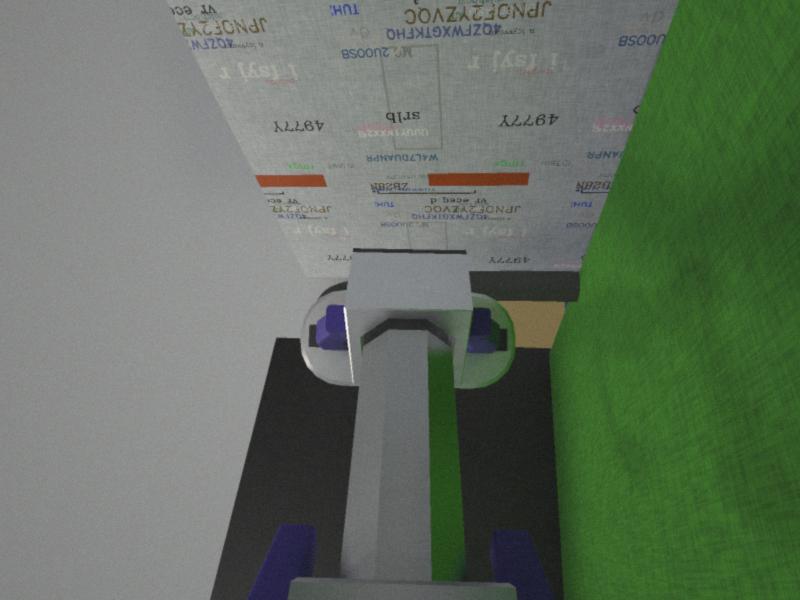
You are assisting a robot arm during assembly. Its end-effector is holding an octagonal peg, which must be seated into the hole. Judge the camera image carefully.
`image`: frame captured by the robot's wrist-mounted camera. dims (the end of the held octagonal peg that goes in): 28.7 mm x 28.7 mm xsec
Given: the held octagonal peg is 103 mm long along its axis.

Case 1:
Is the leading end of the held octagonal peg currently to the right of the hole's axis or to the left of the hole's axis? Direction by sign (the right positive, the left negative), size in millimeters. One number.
0

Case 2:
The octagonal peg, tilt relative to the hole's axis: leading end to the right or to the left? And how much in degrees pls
0 deg

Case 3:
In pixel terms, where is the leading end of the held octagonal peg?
[407, 358]

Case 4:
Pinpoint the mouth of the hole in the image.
[407, 350]

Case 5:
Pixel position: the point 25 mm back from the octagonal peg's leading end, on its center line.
[406, 425]

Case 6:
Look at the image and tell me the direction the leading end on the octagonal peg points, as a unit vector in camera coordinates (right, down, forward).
[0.02, -0.71, 0.71]

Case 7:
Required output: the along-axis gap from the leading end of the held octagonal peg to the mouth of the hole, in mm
3

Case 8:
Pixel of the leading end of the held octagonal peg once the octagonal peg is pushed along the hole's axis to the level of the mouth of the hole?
[407, 350]
